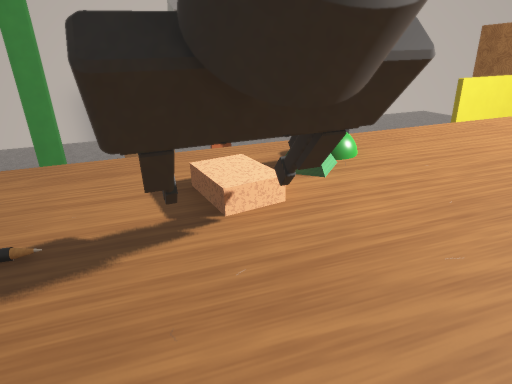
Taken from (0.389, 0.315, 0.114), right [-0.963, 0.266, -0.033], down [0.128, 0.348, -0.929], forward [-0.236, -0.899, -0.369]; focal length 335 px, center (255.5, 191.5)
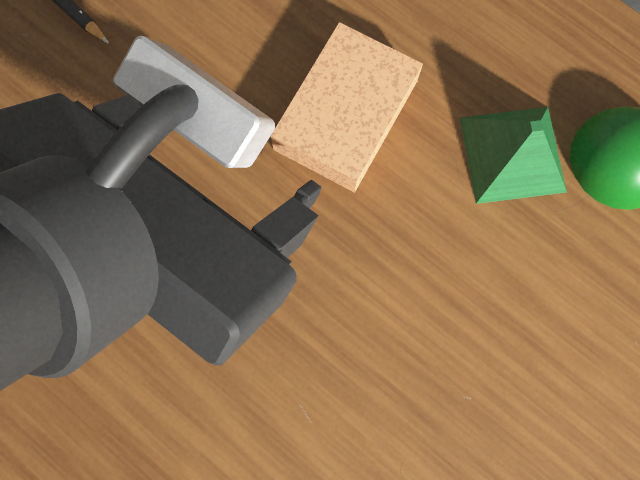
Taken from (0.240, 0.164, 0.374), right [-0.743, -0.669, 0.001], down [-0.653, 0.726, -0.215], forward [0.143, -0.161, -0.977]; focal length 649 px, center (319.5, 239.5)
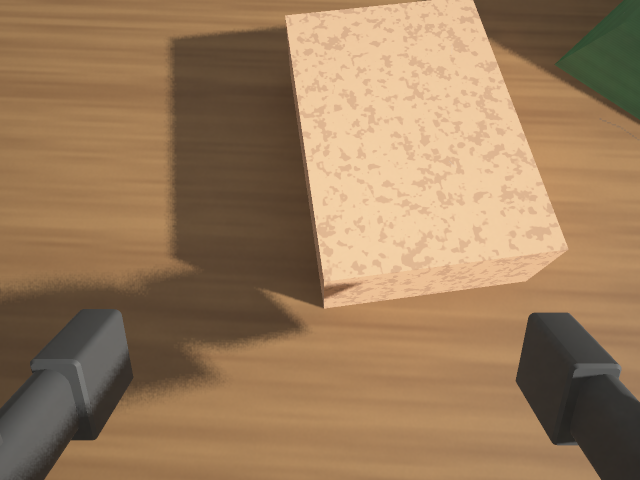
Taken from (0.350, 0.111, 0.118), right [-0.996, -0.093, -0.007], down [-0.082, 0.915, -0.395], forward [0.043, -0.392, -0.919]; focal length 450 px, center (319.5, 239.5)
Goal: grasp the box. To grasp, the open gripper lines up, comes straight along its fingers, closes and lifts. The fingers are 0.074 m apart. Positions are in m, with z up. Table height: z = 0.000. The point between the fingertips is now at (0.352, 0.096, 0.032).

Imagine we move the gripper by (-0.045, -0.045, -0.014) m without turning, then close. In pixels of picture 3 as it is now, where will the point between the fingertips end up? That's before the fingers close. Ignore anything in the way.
(515, 193)

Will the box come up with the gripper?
No.

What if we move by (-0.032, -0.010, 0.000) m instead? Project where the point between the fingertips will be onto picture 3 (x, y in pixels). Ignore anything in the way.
(490, 311)

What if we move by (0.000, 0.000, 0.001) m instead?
(323, 345)

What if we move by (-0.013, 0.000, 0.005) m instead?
(393, 348)
